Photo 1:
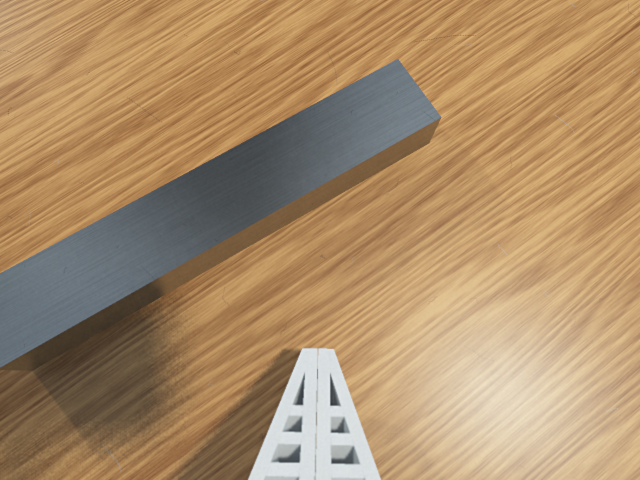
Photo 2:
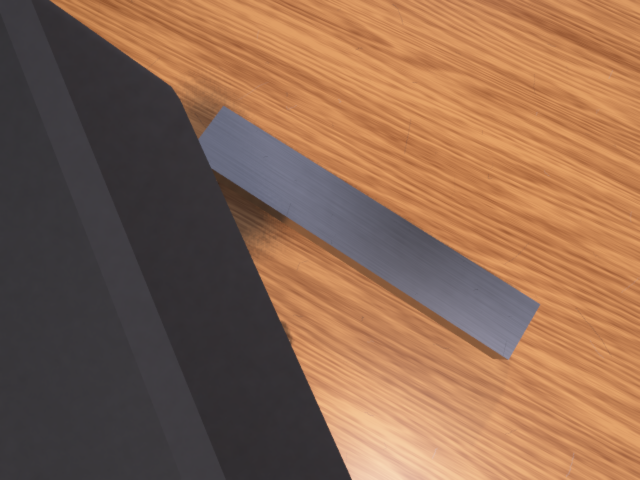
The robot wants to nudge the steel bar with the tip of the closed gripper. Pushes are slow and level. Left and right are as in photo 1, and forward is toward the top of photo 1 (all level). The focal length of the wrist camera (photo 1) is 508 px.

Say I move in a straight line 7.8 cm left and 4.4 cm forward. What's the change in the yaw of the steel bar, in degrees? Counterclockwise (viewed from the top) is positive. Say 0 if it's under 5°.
-23

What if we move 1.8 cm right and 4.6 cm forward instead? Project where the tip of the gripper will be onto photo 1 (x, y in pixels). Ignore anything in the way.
[373, 220]

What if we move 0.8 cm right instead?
[345, 365]

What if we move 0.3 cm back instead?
[317, 376]

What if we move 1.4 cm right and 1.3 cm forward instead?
[363, 321]

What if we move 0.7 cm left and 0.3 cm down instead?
[295, 365]

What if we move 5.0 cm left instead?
[152, 365]
